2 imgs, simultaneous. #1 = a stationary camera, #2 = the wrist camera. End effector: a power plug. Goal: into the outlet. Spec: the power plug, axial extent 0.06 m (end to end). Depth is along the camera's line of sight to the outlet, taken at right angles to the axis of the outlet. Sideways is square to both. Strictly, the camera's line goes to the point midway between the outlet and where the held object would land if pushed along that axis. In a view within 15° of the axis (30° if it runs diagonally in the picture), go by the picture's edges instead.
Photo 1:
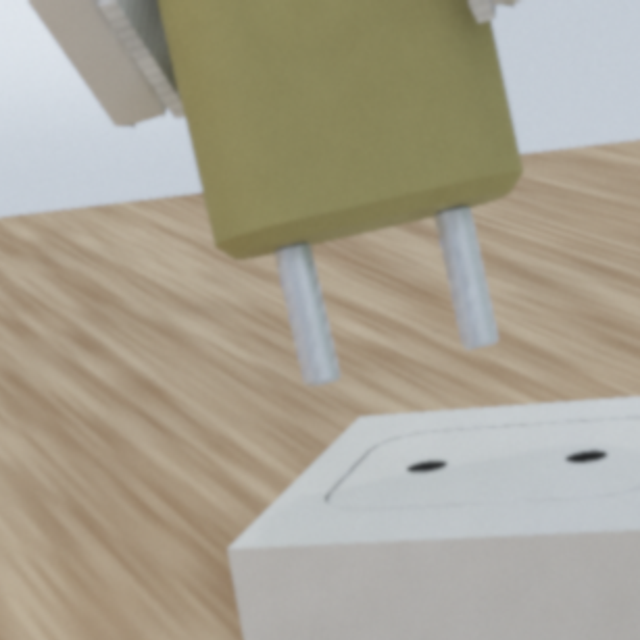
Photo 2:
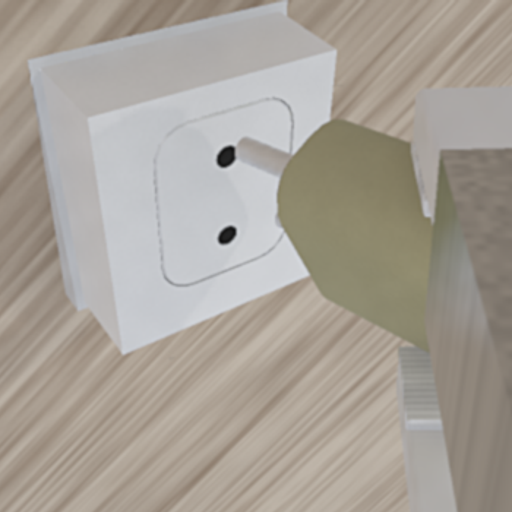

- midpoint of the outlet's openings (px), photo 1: (505, 461)
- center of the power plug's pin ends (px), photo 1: (402, 365)
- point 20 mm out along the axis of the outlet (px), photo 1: (484, 292)
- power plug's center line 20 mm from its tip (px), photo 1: (364, 195)
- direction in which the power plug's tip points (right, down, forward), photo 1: [0.23, 0.97, 0.11]
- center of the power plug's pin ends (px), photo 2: (262, 183)
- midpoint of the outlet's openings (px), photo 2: (227, 197)
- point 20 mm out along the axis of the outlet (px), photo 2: (283, 252)
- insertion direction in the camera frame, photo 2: [-0.58, -0.62, 0.54]
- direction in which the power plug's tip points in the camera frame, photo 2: [-0.72, -0.43, 0.54]
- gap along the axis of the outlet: 12 mm
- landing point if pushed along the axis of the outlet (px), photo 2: (226, 151)
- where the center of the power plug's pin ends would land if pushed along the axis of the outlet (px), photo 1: (417, 467)
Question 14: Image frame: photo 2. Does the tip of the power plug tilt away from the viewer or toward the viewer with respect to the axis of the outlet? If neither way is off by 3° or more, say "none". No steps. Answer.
none
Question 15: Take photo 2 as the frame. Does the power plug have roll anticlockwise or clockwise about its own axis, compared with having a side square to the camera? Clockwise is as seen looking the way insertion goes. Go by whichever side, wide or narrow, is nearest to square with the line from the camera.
clockwise
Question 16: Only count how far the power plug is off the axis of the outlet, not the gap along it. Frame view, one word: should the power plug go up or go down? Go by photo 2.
down
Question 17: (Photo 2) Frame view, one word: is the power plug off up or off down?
up
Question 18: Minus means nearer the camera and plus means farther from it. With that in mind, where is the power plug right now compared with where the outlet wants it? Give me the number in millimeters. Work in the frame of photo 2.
-8 mm
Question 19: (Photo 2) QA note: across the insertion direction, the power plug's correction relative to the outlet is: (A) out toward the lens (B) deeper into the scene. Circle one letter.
B
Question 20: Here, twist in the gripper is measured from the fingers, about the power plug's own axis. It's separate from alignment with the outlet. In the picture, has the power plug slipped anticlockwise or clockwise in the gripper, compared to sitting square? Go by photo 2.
anticlockwise
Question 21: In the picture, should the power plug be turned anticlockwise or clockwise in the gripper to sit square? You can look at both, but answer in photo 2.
clockwise
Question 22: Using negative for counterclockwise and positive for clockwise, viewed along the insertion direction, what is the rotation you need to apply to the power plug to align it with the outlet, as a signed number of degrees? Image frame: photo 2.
+26.2°
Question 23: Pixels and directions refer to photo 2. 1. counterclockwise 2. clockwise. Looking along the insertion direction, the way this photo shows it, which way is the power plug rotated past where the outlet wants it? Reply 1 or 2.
1
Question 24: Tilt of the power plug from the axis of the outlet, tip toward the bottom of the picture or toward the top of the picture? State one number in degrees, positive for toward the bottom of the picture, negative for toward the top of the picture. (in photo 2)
13.8
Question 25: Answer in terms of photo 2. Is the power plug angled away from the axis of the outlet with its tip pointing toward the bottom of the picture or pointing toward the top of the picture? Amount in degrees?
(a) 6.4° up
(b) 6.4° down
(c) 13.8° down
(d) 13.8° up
c
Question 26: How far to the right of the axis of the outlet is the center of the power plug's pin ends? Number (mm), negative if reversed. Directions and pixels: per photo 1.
-10
